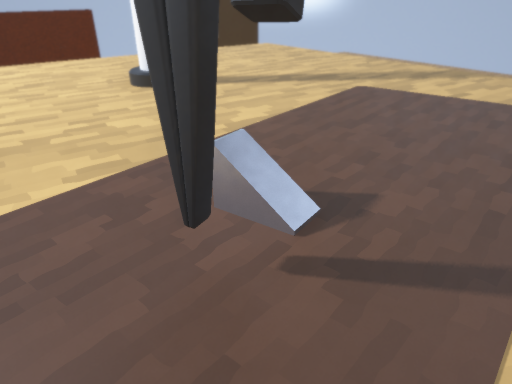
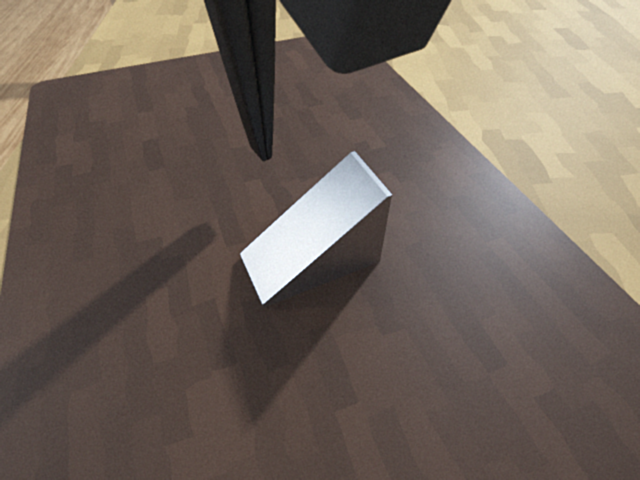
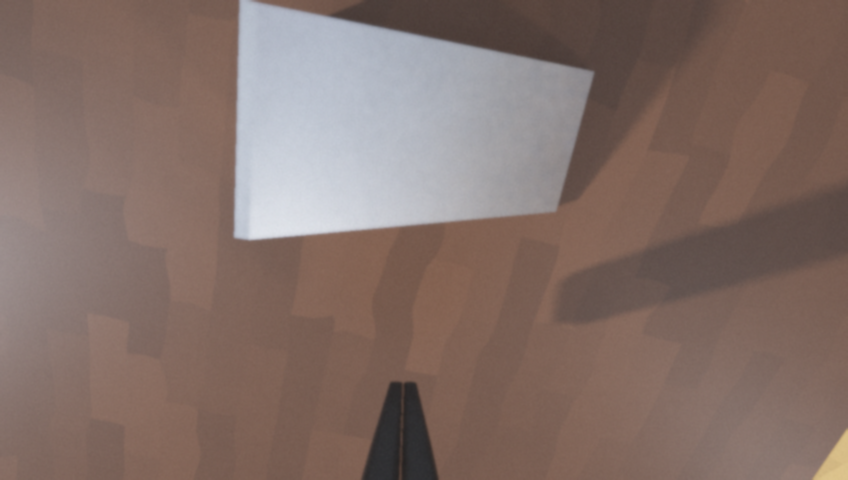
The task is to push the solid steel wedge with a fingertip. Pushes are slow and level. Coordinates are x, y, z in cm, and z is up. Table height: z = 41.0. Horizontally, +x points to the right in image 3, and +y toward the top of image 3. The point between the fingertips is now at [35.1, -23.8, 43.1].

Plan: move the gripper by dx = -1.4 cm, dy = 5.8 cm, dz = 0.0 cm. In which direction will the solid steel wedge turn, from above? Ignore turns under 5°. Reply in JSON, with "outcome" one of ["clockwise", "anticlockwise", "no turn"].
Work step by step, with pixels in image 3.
The push goes from [402, 403] to [316, 135].
In image 3, it goes mostly up.
The center of mass is at [400, 124]. Projected to the push's height, it's at [399, 129].
The push's line passes left of the center of mass.
Pushing up, left of the center of mass, turns it clockwise.
Answer: {"outcome": "clockwise"}
